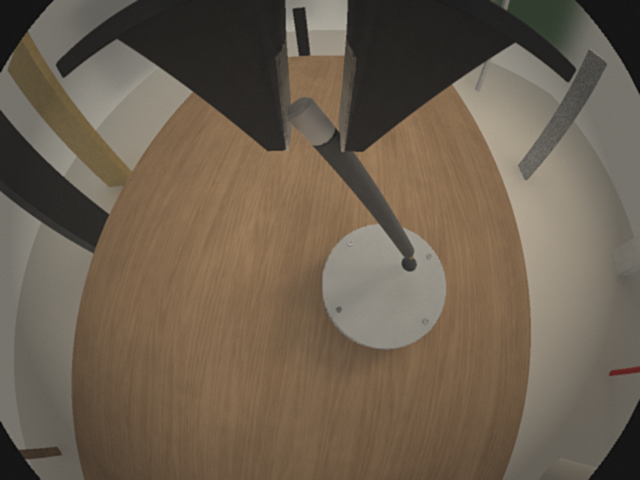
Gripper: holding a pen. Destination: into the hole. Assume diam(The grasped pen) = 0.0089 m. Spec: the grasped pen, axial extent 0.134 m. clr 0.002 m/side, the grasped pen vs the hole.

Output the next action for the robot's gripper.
Tilt the pen's back end 30° to the right, pivoting on its lower end. Then guide it straight in.
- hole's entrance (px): (409, 263)
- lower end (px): (413, 259)
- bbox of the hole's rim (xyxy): [401, 255, 416, 271]
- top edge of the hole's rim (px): (408, 255)
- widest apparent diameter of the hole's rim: 16 px
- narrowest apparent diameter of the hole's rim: 15 px
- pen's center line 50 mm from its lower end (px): (395, 231)
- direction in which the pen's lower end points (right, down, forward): [0.57, 0.35, 0.75]
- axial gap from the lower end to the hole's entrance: 12.3 mm
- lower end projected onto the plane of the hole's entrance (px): (408, 264)
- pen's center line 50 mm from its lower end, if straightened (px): (441, 227)
